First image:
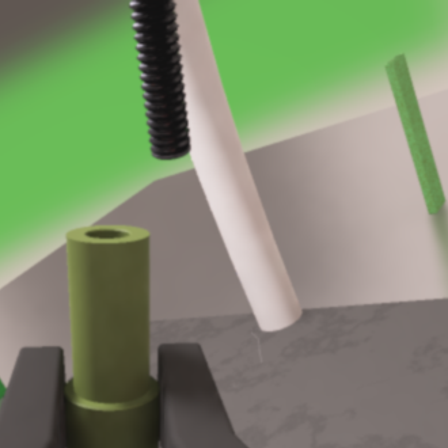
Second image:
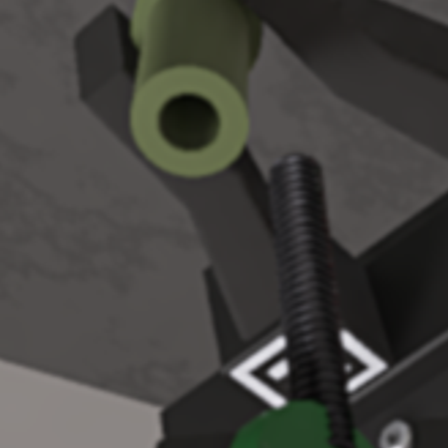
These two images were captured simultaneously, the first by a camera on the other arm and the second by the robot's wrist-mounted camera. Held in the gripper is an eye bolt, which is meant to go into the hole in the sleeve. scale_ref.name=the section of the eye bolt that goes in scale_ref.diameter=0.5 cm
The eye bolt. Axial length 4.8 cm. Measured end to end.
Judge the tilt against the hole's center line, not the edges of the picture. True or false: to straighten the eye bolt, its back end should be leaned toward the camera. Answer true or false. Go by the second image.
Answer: true

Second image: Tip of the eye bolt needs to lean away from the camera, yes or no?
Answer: Yes

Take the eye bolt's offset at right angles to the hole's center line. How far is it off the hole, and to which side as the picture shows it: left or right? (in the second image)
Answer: 10 mm to the right

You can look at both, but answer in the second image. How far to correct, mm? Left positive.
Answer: 10 mm

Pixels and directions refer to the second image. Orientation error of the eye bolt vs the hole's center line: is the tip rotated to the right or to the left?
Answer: left

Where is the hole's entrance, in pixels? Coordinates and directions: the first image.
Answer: (108, 233)

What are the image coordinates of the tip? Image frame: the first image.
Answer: (171, 152)

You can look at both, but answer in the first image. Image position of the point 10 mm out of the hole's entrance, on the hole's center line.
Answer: (106, 155)

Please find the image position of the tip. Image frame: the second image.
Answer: (295, 171)

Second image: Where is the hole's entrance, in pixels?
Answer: (189, 122)

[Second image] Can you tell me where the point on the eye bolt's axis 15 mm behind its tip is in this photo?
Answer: (309, 302)

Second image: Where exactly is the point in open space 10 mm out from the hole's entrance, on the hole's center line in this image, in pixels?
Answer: (185, 171)

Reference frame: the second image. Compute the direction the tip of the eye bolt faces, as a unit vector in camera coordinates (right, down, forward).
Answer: [-0.11, -0.84, 0.54]

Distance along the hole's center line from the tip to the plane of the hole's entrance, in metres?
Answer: 0.011 m

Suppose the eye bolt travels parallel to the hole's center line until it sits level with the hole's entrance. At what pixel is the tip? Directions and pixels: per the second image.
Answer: (292, 119)

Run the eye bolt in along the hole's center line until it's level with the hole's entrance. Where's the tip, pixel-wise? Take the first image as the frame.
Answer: (170, 242)

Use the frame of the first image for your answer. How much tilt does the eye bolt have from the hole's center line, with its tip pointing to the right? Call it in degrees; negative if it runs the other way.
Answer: 8

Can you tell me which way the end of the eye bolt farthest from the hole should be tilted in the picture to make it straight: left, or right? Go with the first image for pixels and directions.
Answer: Right

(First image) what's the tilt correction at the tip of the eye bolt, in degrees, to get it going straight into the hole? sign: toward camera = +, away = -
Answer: +16°

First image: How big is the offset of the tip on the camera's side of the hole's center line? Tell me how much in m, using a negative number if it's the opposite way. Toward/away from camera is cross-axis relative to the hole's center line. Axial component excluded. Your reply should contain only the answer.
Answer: 0.006

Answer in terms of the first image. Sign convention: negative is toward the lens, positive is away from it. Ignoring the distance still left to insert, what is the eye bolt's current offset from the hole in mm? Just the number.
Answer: -6
